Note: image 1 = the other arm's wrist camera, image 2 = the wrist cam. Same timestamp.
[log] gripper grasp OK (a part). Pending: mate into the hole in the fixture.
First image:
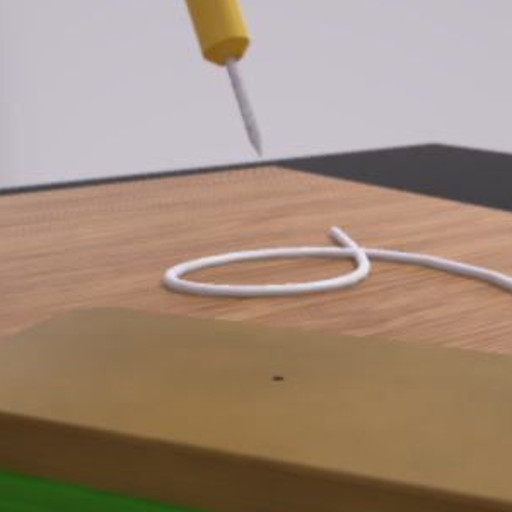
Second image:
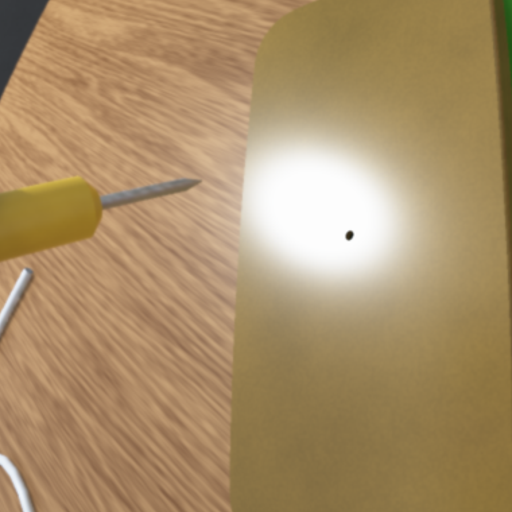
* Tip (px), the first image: (260, 156)
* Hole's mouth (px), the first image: (278, 378)
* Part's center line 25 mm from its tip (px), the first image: (220, 28)
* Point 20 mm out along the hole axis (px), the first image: (278, 280)
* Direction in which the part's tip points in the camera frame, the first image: [0.30, 0.95, -0.05]
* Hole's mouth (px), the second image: (349, 235)
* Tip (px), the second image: (201, 180)
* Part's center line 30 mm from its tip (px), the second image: (26, 221)
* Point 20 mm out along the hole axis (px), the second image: (288, 208)
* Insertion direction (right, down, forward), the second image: [0.53, 0.23, 0.82]
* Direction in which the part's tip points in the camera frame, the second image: [0.66, -0.24, 0.71]
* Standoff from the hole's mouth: 43.5 mm
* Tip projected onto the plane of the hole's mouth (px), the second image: (355, 247)
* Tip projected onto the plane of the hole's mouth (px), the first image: (262, 379)
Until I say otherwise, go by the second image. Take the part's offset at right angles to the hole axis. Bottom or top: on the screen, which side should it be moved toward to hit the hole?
top
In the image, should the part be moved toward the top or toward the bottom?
Top
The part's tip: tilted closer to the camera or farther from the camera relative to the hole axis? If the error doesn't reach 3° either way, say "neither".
neither
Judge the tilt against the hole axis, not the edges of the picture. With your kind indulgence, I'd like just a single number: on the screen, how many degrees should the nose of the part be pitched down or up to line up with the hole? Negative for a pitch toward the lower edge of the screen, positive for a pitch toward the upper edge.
-29°
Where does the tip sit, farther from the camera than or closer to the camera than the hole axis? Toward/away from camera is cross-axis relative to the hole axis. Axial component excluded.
Closer
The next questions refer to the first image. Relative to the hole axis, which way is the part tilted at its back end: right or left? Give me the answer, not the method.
Left
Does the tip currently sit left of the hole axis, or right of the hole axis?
Left
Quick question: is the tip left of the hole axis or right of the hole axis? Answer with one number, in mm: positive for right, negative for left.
-3.2
